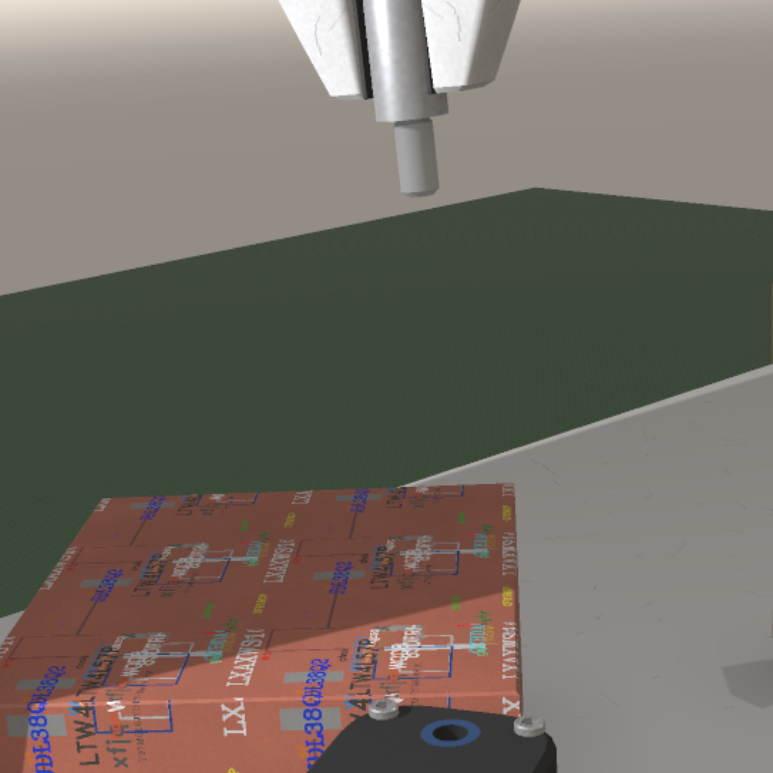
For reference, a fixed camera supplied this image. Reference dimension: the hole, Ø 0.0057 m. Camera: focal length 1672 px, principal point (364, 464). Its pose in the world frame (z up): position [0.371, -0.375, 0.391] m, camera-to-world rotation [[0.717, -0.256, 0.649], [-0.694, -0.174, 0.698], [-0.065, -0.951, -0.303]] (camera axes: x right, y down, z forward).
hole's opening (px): (450, 733)
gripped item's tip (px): (420, 195)
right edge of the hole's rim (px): (468, 732)
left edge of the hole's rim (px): (432, 733)
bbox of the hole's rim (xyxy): [432, 724, 468, 741]
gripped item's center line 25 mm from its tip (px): (401, 14)
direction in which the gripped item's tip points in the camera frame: [0.12, 0.96, 0.26]
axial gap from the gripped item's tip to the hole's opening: 86 mm
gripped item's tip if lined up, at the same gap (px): (420, 193)
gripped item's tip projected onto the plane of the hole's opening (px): (450, 739)
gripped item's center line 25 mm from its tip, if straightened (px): (410, 13)
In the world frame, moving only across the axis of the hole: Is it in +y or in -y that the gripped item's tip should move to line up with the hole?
+y
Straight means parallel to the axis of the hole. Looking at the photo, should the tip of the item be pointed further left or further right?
It should be pointed further left.
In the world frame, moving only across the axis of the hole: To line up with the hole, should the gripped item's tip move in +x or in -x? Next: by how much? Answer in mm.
+x, 2 mm
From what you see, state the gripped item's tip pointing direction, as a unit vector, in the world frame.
[0.01, -0.06, -1.00]
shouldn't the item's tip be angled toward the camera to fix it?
no
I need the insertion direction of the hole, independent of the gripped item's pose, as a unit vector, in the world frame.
[0.00, 0.00, -1.00]
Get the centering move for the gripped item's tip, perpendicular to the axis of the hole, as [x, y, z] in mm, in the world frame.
[1.6, 1.5, 0.0]
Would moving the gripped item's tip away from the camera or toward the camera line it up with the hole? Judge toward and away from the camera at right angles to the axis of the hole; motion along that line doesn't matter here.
away
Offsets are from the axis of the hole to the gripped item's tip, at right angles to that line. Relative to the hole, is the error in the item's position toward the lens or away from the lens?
Toward the lens
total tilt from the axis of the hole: 4 degrees
